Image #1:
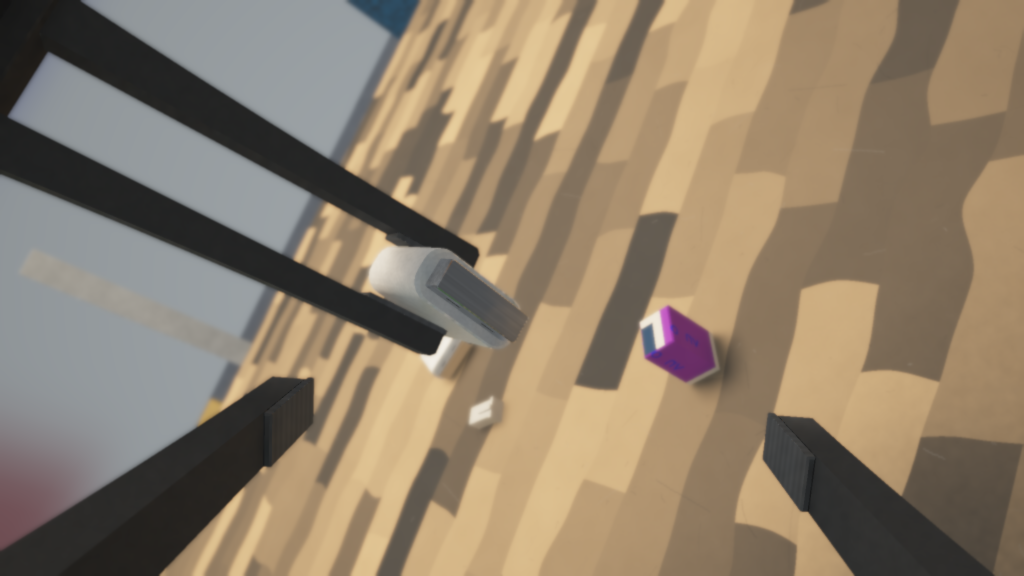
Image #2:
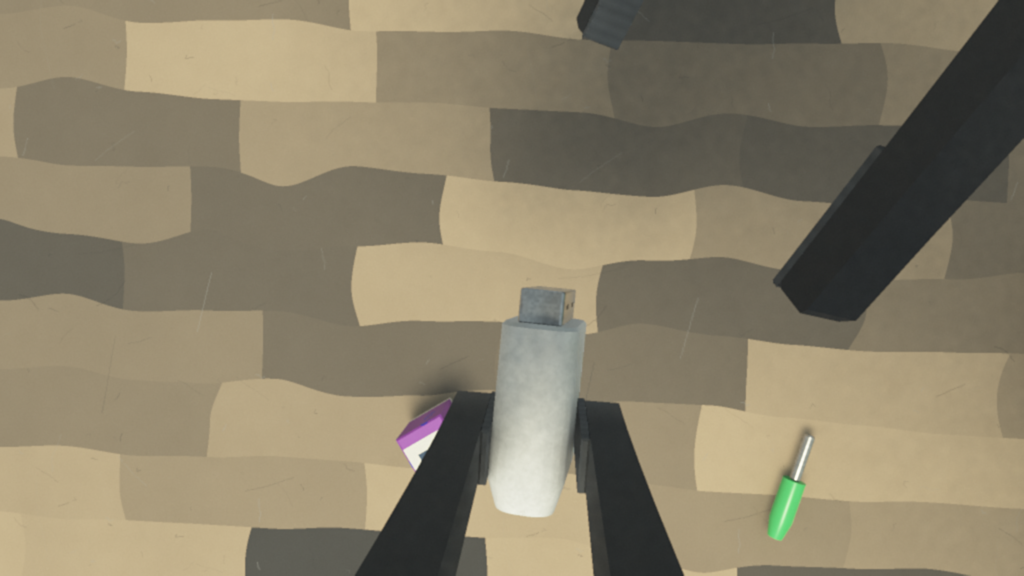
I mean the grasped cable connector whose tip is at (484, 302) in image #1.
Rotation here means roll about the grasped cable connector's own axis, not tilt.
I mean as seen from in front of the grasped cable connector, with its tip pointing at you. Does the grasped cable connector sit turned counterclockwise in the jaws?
No

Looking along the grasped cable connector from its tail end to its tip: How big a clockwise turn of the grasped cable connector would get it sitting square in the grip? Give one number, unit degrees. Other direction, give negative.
6

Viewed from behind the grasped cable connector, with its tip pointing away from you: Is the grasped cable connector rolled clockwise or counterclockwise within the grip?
Counterclockwise
